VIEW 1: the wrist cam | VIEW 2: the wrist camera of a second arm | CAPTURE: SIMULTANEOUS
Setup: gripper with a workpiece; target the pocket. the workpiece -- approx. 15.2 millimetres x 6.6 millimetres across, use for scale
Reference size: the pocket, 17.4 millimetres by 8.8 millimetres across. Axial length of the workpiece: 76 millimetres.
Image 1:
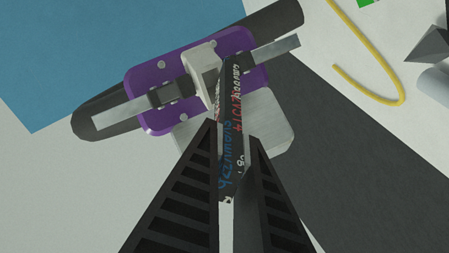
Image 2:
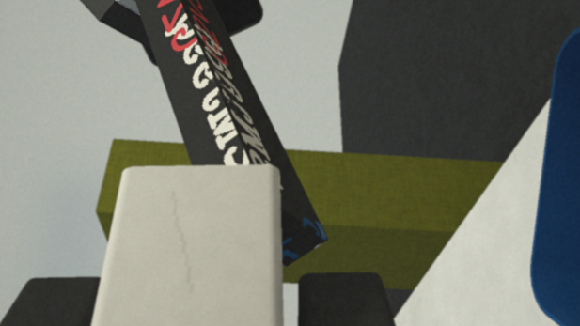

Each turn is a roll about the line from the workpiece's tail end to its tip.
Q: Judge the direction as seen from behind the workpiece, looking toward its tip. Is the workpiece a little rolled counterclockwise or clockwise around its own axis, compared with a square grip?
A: counterclockwise
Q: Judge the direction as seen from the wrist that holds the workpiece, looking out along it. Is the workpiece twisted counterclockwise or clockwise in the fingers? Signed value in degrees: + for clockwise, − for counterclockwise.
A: -9.9
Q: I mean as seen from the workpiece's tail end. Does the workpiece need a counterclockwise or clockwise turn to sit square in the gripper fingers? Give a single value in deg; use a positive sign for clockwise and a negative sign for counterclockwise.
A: 9.9
